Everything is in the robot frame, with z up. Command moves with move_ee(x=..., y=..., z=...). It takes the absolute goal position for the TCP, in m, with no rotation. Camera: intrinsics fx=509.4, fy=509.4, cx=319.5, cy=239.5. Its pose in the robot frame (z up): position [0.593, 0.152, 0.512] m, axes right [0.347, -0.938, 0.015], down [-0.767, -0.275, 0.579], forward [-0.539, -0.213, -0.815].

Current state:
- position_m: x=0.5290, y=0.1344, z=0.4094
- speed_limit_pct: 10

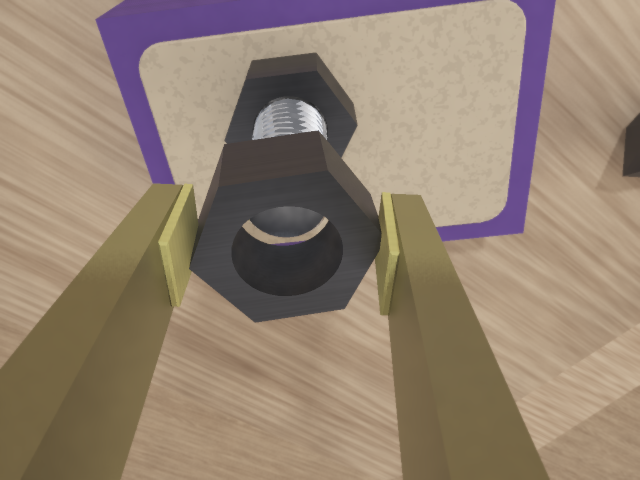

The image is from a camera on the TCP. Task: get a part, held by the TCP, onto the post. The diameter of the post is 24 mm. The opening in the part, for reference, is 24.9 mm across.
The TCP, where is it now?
x=0.5290, y=0.1344, z=0.4094
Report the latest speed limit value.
10%
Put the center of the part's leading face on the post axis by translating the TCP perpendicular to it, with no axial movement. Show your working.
Now at x=0.5290, y=0.1344, z=0.4094
Move by x=-0.0002, y=-0.0001, z=0.0000
x: 0.5290 - 0.0002 = 0.5288
y: 0.1344 - 0.0001 = 0.1343
z: 0.4094 + 0.0000 = 0.4094
Answer: move_ee(x=0.5288, y=0.1343, z=0.4094)
